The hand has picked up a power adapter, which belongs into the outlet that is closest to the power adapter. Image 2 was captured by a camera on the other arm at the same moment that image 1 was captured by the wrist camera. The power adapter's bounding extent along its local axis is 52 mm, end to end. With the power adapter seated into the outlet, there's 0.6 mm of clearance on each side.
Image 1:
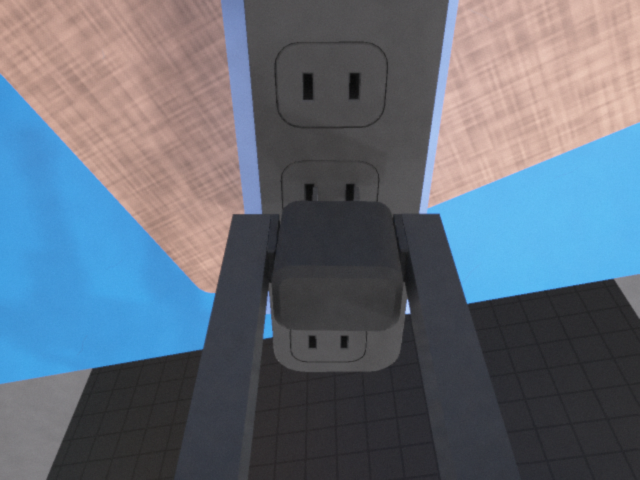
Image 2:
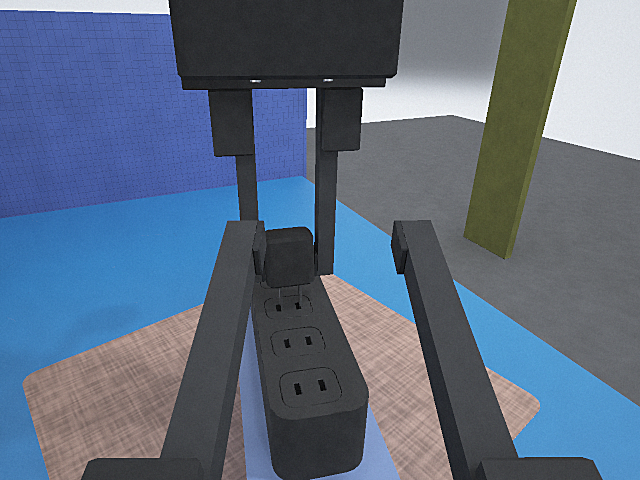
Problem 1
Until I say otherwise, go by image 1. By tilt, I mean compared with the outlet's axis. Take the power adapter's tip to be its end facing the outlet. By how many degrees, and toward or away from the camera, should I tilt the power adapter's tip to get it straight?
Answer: 4 degrees, toward the camera.

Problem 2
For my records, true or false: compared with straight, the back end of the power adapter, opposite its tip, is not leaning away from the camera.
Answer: True

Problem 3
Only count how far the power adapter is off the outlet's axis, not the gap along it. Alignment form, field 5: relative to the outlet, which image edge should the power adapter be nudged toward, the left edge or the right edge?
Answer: Left edge

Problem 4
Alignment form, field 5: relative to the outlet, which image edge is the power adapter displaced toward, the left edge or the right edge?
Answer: Right edge
